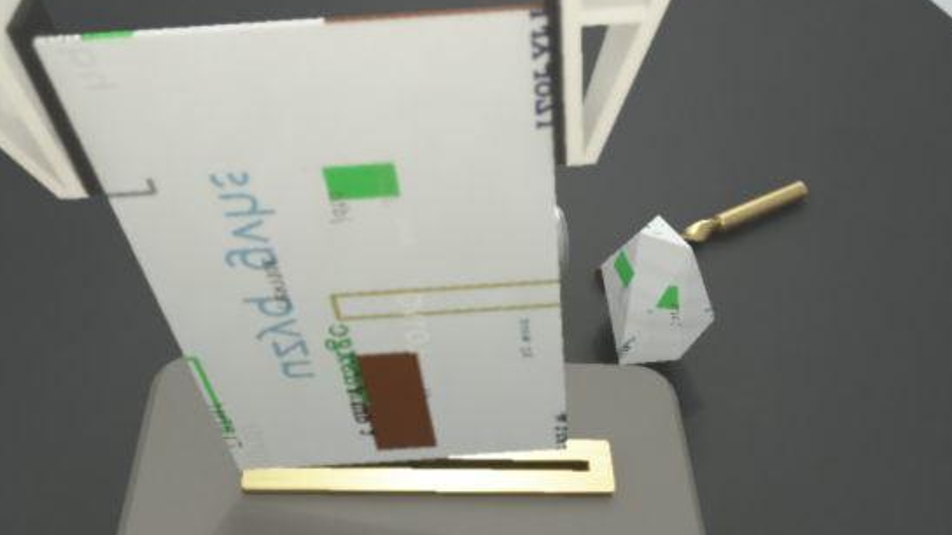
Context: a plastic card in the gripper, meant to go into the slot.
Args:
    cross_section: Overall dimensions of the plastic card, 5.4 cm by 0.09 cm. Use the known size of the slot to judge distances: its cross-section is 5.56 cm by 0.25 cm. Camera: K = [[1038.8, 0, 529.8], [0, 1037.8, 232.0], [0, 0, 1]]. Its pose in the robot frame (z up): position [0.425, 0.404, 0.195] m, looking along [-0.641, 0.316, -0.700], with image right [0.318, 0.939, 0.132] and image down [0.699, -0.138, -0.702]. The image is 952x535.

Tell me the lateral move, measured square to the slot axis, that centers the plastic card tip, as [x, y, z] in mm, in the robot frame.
[-2.6, 6.2, 0.0]
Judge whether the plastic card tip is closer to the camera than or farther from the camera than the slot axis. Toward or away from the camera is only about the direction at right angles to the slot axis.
closer
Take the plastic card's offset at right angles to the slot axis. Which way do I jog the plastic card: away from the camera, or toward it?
away
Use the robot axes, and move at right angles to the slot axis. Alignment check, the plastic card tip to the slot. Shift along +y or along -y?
+y
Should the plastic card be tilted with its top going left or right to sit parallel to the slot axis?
right
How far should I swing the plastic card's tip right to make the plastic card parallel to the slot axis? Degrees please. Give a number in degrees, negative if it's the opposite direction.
-11
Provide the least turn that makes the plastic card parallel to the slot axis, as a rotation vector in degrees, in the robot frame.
[-10, 2, 0]
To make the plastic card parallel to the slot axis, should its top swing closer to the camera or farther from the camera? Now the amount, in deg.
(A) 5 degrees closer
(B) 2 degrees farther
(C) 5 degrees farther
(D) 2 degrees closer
B
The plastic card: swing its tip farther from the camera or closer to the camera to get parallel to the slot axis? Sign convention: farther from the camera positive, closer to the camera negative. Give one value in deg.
-2
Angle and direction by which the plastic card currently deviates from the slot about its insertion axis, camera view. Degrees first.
2° clockwise
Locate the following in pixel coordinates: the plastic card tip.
(403, 458)
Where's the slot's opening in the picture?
(432, 463)
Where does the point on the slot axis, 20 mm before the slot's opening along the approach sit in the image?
(441, 395)
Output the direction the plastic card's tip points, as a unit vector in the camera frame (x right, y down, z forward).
[0.05, 0.69, 0.72]
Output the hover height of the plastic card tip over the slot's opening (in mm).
7.9 mm
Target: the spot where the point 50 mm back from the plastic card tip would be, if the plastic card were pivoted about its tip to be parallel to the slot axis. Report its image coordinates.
(421, 249)
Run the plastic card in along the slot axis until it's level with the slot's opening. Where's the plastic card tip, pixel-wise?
(401, 484)
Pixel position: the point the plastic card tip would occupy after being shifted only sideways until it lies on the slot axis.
(435, 438)
